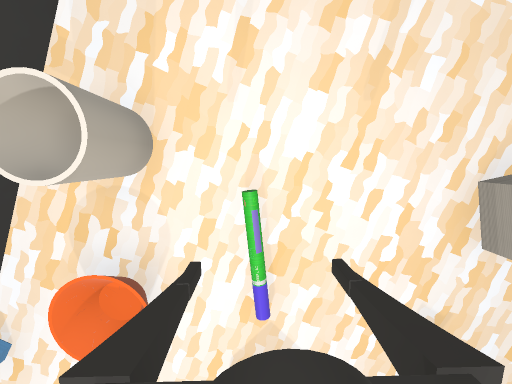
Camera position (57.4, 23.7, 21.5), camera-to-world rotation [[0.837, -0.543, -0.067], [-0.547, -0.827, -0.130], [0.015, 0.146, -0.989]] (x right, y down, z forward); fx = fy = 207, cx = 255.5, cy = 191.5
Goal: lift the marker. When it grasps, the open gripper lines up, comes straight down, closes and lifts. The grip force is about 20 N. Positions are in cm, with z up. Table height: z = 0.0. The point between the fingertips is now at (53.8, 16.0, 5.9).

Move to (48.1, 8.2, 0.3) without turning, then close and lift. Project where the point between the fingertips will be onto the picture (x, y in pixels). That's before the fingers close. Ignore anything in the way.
(258, 321)

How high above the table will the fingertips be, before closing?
0.3 cm

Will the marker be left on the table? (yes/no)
yes

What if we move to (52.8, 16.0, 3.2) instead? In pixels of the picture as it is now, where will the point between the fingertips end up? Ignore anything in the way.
(256, 257)

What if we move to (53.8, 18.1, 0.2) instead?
(252, 225)

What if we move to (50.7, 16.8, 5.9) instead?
(230, 278)

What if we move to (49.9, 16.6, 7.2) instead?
(220, 296)

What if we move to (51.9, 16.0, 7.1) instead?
(247, 287)

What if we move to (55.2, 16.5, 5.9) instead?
(278, 253)

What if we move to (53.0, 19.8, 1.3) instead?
(237, 218)
